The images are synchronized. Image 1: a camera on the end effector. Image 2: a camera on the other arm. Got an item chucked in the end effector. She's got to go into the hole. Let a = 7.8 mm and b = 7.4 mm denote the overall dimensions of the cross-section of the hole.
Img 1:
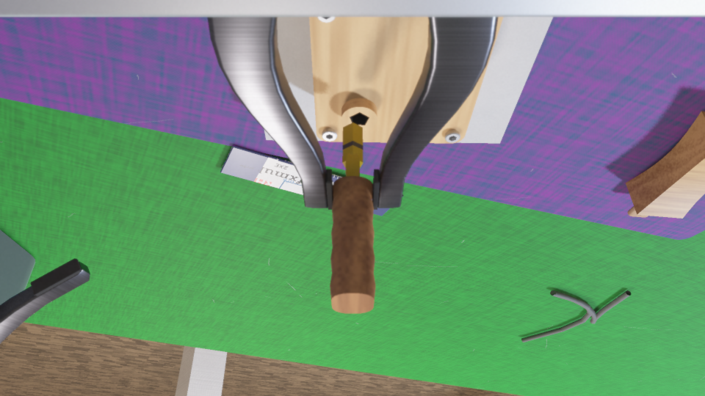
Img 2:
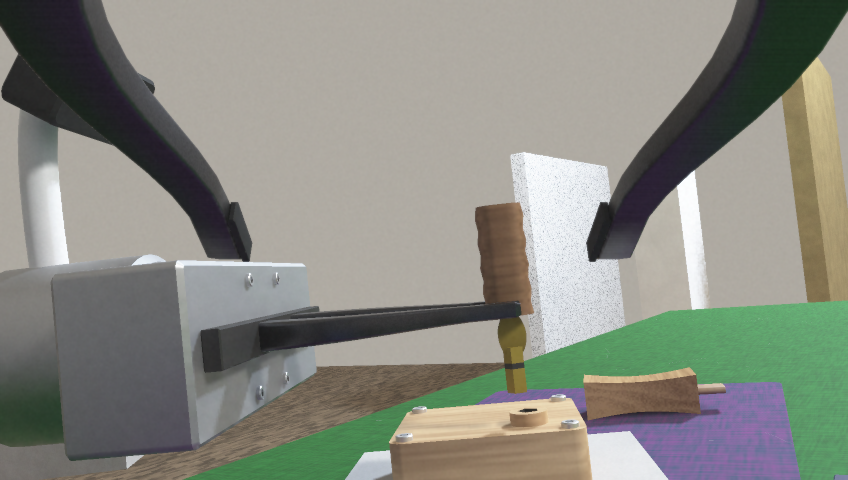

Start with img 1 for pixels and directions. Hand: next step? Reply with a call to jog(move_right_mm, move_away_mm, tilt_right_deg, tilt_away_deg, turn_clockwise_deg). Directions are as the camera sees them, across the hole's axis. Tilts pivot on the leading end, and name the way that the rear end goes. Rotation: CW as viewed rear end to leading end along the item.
jog(2.5, 3.0, 0, 0, 1)
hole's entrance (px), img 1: (359, 119)
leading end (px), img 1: (352, 129)
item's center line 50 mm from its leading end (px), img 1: (352, 248)
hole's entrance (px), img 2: (528, 410)
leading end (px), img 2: (518, 391)
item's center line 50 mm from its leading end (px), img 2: (503, 255)
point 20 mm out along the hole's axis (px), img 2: (522, 356)
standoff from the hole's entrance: 7.5 mm
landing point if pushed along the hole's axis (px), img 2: (520, 412)
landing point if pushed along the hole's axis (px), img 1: (352, 114)
